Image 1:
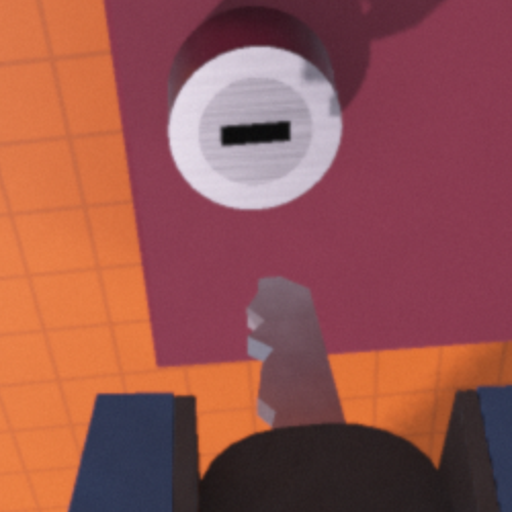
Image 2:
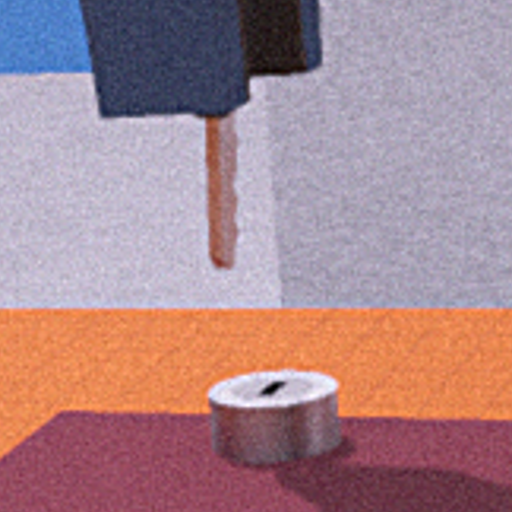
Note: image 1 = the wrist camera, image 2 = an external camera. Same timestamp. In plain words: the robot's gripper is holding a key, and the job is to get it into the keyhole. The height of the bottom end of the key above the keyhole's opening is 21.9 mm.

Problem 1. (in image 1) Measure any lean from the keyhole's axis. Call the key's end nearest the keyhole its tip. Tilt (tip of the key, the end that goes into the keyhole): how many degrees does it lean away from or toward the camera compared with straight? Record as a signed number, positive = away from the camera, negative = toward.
3.9°

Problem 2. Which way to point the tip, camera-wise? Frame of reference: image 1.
Toward the camera.

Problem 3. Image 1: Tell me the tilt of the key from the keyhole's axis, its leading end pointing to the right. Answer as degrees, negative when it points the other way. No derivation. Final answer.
-4.1

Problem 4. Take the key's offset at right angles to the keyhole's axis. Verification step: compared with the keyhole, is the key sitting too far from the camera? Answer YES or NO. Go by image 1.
YES

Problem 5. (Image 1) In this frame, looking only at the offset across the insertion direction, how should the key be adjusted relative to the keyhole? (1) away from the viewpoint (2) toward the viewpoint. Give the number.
2

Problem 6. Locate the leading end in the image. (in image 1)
(269, 286)

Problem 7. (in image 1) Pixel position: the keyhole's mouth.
(255, 133)

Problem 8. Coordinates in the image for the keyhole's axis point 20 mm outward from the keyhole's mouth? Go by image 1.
(266, 229)

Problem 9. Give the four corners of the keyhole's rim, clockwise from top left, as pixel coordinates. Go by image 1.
(219, 125), (290, 120), (290, 141), (220, 146)

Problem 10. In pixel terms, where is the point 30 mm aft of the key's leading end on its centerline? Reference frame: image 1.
(308, 453)

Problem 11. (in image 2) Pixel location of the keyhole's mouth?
(272, 388)

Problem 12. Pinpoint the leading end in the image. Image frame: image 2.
(225, 266)

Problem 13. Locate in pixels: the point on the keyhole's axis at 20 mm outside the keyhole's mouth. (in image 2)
(264, 277)

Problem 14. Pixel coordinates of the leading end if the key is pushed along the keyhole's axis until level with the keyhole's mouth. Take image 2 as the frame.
(234, 388)

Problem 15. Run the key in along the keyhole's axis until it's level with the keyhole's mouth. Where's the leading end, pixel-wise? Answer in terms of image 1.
(257, 181)
